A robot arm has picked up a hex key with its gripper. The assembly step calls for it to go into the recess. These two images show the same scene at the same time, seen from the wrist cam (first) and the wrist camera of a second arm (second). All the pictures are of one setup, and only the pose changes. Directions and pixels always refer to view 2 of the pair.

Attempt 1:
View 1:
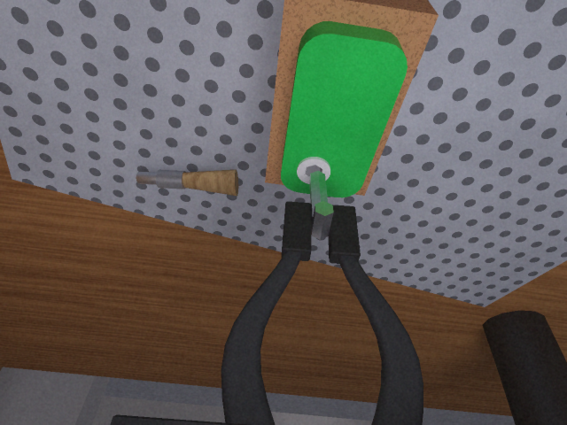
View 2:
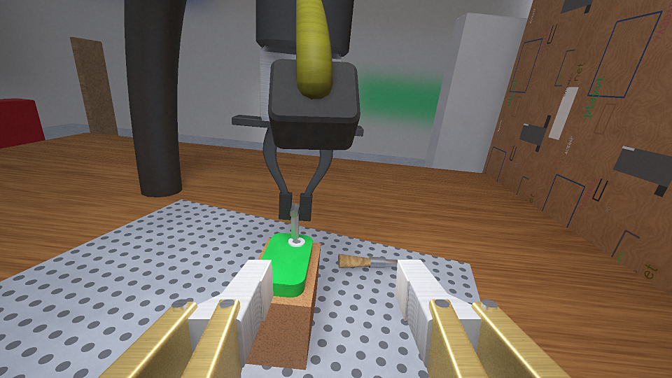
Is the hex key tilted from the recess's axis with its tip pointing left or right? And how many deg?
right, 3°
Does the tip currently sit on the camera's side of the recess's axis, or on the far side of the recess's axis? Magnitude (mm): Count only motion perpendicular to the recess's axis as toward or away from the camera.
camera's side, 1.2 mm
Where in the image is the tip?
x=295, y=237
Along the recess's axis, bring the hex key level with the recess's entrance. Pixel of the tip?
x=294, y=241

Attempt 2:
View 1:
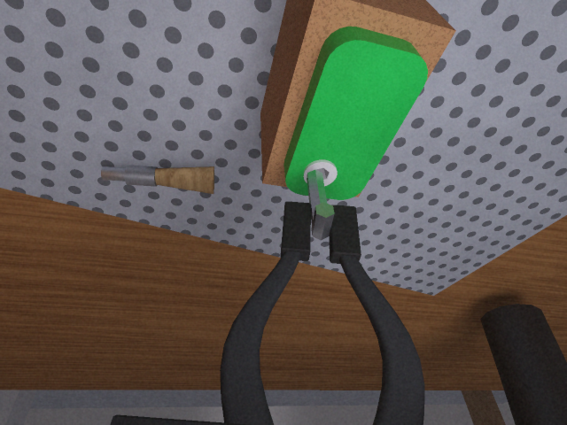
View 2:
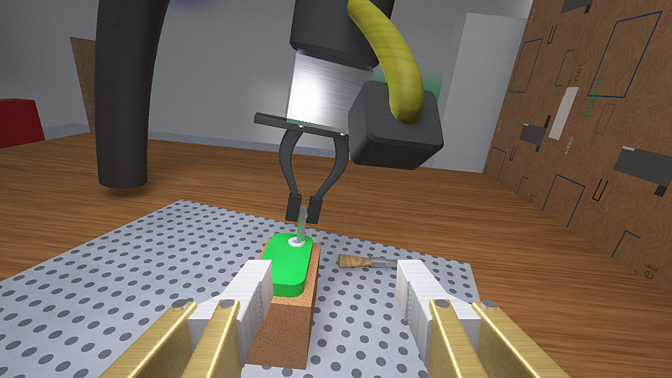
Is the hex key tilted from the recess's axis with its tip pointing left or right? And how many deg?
left, 1°
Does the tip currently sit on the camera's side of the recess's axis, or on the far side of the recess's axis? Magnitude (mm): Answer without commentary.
camera's side, 2.2 mm
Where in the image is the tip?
x=300, y=240
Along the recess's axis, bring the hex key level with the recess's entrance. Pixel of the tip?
x=300, y=242

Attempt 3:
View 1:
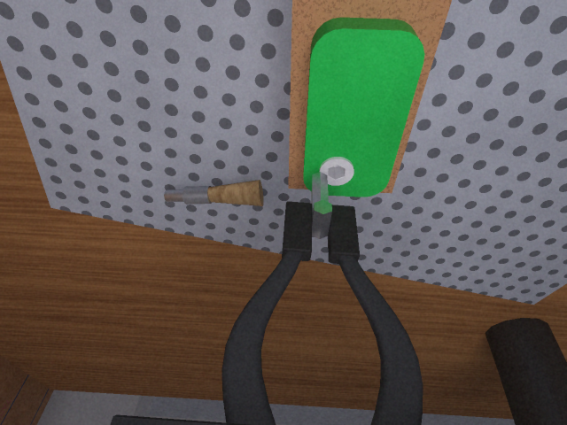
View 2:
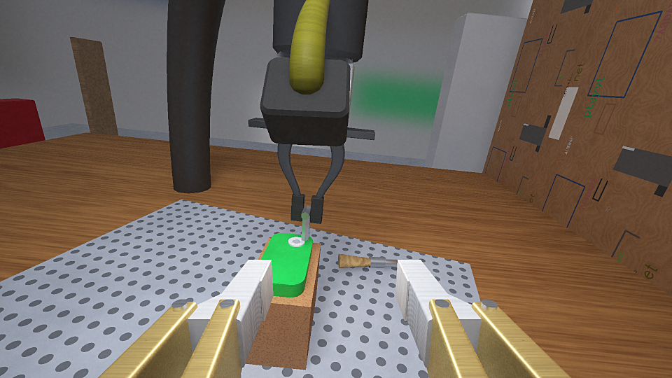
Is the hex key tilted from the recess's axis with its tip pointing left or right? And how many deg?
0°
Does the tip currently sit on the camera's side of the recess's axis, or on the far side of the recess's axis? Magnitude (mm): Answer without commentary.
far side, 0.8 mm
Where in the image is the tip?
x=305, y=239
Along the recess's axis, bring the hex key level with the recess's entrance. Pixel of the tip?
x=304, y=241

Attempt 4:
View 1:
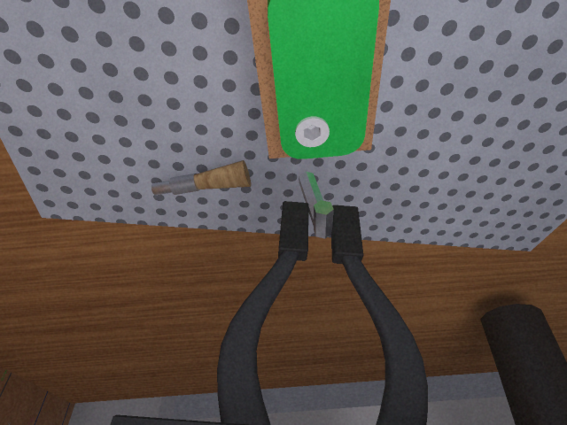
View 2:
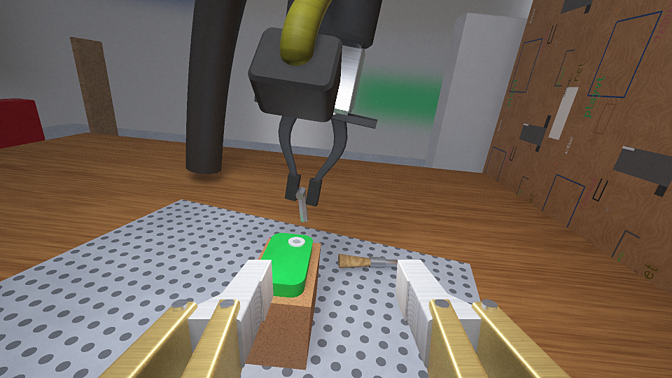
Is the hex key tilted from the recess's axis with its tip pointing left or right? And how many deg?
right, 8°
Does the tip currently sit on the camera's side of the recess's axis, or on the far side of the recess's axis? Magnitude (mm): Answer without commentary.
far side, 11.7 mm
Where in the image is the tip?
x=304, y=220
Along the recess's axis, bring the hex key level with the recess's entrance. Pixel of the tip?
x=303, y=235

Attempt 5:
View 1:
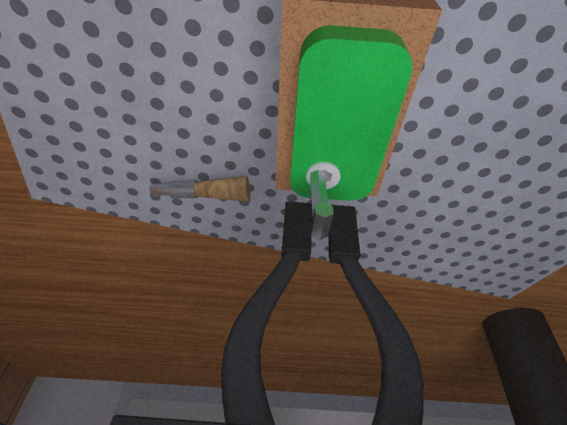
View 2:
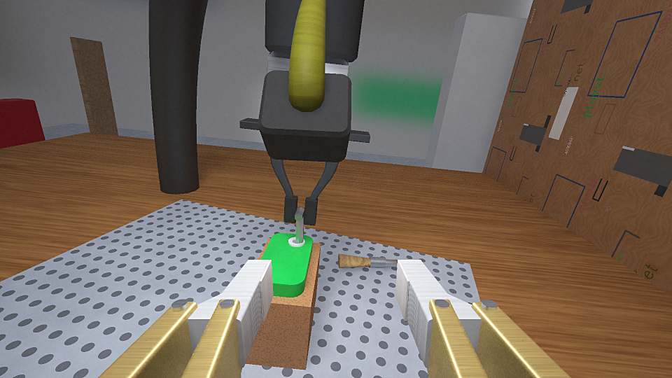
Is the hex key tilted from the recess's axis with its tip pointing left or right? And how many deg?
right, 2°
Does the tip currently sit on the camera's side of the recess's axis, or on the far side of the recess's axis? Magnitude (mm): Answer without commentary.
camera's side, 2.3 mm
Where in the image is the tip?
x=299, y=241
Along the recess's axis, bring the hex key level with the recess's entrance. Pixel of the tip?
x=299, y=242
